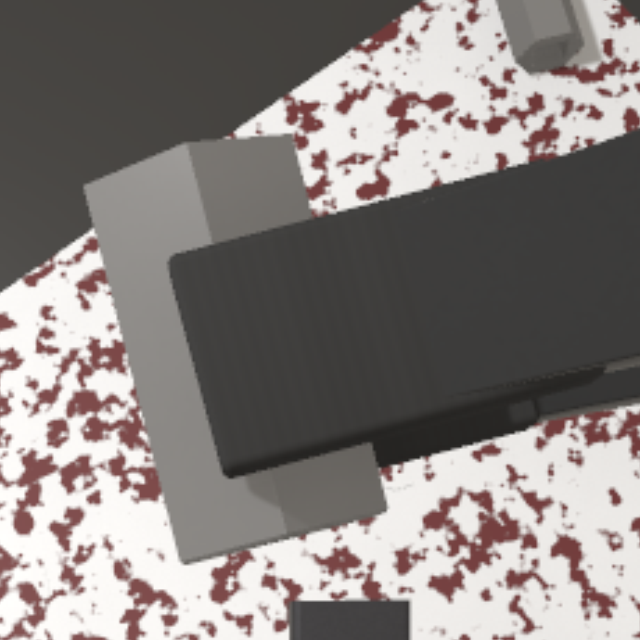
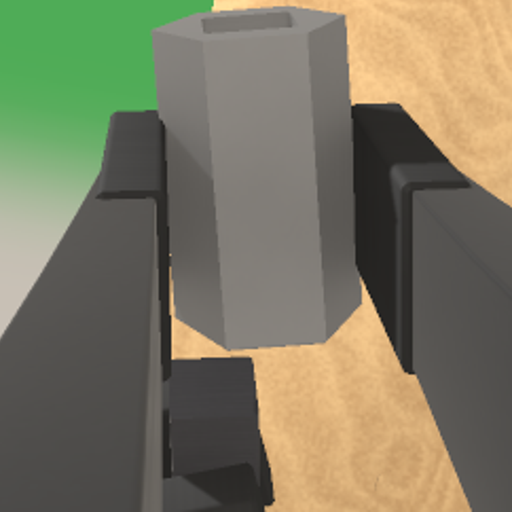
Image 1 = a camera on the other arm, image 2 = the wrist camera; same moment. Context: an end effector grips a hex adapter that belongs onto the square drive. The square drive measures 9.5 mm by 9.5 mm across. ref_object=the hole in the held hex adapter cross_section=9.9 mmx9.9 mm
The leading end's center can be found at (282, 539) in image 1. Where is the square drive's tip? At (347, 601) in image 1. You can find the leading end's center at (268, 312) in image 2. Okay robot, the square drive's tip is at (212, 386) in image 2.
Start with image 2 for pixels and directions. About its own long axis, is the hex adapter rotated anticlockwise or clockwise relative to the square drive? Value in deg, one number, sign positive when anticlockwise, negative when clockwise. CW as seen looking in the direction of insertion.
0

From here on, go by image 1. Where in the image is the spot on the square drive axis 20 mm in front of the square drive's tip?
(345, 361)

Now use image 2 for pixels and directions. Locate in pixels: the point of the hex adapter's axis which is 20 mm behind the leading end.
(256, 138)

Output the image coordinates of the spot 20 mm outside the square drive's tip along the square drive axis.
(208, 231)

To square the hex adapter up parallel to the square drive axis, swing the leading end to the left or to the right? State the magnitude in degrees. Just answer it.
left, 3 deg

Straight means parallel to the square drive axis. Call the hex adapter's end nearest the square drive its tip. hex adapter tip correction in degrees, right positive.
-3

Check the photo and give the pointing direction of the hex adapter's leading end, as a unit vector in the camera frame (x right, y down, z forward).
[0.08, 0.99, 0.15]

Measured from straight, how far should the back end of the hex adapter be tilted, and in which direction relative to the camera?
14°, toward the camera

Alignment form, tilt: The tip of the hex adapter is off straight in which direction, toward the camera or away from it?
The tip is off straight by 14° toward the camera.

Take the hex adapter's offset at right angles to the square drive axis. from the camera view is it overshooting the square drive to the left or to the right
to the right

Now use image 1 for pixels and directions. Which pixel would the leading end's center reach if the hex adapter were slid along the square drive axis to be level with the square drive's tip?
(282, 603)

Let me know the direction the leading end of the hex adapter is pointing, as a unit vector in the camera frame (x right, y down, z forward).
[0.25, 0.97, 0.00]

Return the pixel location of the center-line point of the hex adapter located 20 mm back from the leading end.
(225, 317)

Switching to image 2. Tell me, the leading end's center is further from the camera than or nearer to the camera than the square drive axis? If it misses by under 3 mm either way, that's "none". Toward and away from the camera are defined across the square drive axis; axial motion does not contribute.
further

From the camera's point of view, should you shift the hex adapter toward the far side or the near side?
The near side

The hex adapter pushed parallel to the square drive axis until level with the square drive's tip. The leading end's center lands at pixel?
(268, 353)

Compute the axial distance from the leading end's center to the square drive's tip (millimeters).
6 mm

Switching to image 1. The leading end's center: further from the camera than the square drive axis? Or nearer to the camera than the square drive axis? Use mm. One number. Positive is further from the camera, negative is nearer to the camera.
6

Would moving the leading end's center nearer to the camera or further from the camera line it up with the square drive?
nearer
